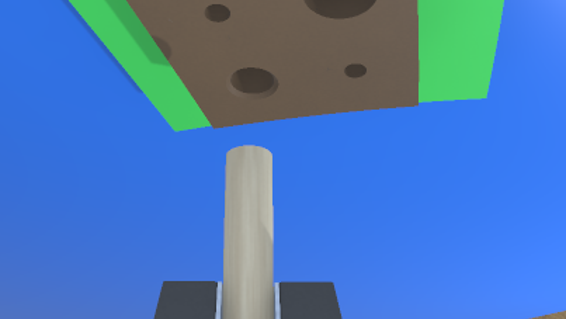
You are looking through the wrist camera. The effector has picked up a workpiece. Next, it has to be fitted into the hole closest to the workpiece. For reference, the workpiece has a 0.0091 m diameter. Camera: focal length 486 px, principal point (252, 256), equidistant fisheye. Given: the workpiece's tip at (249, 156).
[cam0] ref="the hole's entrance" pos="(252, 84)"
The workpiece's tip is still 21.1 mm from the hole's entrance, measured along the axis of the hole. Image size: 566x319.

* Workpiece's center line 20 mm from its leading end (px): (248, 253)
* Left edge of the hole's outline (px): (230, 83)
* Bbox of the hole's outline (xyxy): [230, 70, 273, 97]
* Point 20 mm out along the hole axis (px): (249, 160)
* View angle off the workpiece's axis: 62.3 degrees
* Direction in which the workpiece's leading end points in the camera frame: [0.00, -0.96, 0.27]
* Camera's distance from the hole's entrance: 11.2 cm
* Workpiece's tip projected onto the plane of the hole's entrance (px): (252, 74)

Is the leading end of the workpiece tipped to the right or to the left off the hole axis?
Left

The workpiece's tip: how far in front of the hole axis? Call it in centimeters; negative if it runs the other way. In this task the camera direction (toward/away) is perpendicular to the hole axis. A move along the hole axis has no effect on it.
0.36

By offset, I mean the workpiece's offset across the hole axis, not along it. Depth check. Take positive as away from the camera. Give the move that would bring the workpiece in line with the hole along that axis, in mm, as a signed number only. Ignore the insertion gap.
+3.6

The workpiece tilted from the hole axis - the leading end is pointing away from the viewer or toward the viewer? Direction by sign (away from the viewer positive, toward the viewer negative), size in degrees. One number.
-1.9

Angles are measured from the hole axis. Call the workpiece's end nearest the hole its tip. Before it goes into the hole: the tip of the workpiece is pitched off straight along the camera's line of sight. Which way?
Toward the lens
